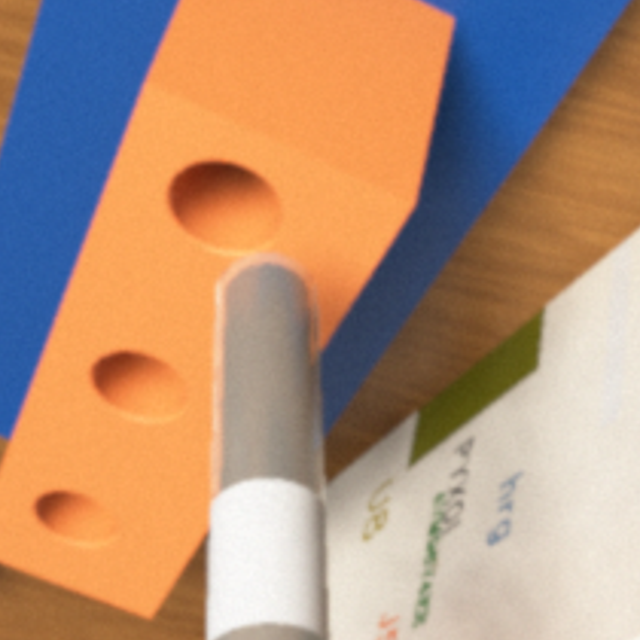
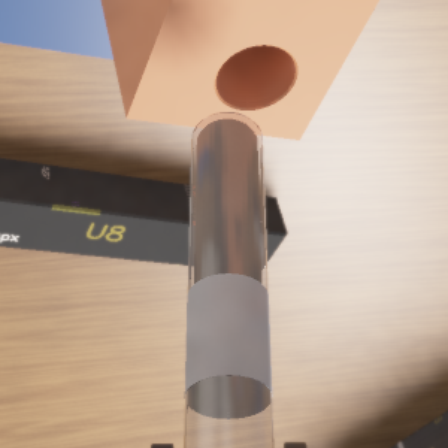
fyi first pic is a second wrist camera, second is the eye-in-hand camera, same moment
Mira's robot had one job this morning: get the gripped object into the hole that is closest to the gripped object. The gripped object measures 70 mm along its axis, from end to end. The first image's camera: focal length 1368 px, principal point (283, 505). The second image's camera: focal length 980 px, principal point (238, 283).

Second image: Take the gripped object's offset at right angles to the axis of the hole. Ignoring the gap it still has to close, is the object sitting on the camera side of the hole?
Yes
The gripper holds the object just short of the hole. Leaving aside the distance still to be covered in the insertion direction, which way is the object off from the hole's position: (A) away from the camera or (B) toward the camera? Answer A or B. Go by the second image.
B
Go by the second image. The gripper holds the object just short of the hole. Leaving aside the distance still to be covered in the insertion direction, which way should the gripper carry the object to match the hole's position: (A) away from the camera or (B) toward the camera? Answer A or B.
A
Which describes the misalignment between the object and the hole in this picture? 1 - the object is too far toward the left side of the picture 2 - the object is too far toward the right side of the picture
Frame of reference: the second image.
1
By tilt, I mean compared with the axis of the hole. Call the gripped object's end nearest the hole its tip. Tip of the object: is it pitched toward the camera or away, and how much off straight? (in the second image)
Away, 4°
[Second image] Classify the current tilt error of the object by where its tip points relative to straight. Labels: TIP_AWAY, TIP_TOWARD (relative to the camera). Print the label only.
TIP_AWAY
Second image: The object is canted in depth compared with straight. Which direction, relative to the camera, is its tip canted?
Away from the camera
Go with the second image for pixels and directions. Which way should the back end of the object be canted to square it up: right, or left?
It should be canted right.
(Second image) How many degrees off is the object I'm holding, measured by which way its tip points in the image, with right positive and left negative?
11°
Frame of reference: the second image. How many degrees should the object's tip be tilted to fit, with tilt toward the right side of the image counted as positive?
-11°
